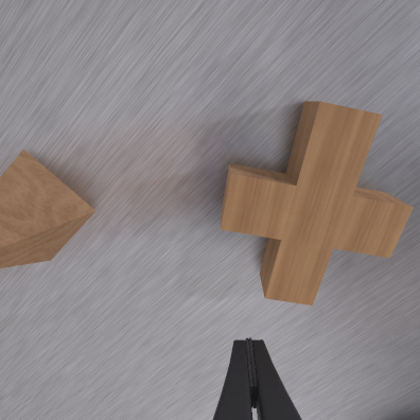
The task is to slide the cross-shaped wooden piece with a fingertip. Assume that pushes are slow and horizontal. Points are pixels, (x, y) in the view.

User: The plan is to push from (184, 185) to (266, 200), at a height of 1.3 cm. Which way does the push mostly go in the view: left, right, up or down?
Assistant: right

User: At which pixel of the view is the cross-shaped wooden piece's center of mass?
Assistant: (308, 209)

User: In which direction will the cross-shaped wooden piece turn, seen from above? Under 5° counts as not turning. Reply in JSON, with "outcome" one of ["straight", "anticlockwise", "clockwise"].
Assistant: {"outcome": "straight"}
